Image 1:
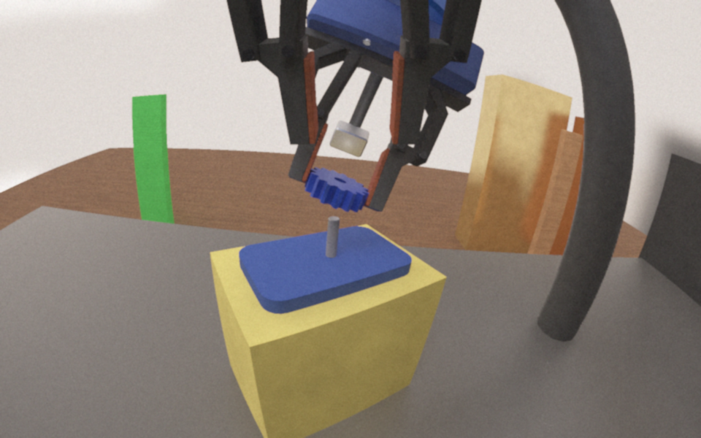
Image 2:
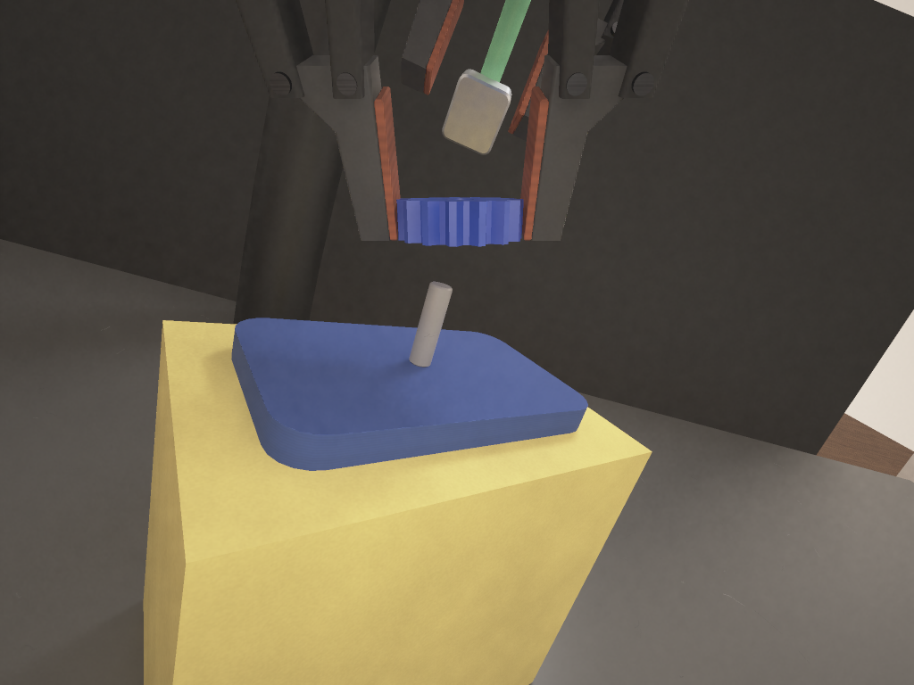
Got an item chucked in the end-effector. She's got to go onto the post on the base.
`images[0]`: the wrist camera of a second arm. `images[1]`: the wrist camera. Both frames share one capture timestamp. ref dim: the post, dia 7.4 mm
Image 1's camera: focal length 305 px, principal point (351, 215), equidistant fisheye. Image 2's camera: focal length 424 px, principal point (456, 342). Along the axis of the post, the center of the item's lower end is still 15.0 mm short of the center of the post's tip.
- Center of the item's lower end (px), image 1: (333, 197)
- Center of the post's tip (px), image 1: (334, 218)
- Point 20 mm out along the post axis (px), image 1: (336, 188)
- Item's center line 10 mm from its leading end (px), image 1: (339, 182)
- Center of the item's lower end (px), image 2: (459, 238)
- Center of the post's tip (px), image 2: (441, 285)
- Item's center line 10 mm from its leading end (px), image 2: (460, 203)
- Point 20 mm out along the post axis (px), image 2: (460, 220)
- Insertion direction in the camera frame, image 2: [-0.28, 0.91, 0.32]
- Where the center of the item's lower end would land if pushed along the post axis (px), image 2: (446, 284)
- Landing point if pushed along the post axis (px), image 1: (331, 219)
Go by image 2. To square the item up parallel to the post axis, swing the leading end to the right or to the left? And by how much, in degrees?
Left, 16°
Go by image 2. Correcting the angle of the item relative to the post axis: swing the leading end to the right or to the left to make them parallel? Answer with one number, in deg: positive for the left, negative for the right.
16
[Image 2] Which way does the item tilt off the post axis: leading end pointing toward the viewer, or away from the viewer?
Away
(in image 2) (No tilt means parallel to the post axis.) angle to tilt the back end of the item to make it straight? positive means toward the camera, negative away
-2°
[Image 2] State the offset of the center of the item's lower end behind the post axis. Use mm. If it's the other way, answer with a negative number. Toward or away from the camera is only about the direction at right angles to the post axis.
2.8
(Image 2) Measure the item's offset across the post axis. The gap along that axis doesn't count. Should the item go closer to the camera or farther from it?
Closer
